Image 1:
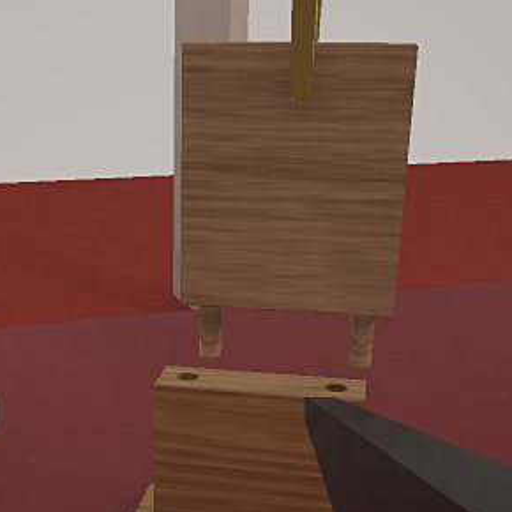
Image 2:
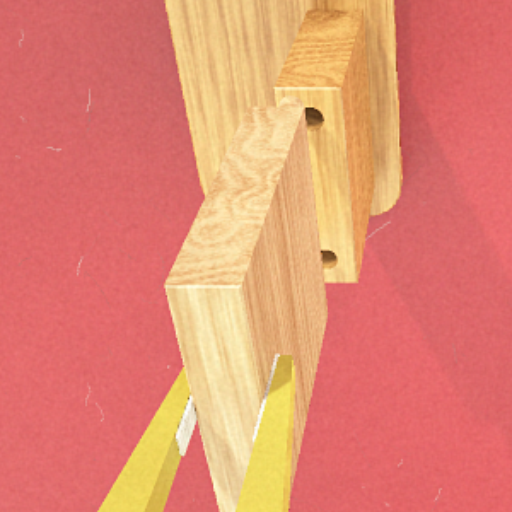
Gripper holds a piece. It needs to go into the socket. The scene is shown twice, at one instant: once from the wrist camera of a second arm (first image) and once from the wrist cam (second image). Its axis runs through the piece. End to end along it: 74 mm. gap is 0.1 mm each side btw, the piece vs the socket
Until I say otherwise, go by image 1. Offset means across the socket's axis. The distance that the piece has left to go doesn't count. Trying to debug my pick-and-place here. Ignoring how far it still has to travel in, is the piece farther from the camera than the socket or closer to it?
Farther
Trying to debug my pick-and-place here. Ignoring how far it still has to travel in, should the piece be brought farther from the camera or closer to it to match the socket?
Closer
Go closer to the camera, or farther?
Closer.
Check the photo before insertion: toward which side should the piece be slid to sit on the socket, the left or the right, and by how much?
The left, 5.5 mm
